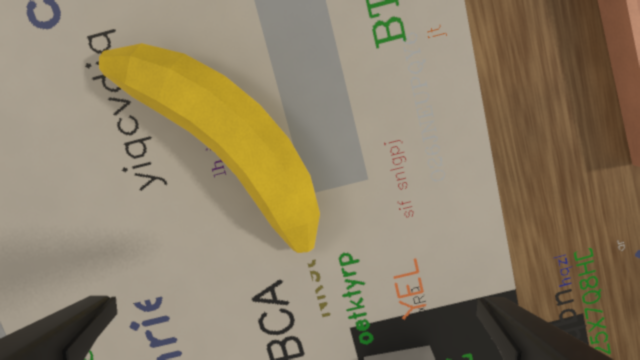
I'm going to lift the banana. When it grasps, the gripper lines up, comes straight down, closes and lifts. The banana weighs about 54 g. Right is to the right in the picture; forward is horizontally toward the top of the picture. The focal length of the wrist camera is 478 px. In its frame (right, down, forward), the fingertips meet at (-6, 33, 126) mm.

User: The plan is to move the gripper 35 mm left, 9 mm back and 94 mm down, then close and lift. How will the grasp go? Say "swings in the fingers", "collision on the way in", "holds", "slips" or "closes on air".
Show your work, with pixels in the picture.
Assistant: Open fingertips: (126, 225) and (333, 226)
Their height above the table: 15 mm
Way in: clear.
The fingers overlap it by 6 mm from their tips.
They meet a corner or a slope.
That's too steep for friction to hold.
Answer: slips
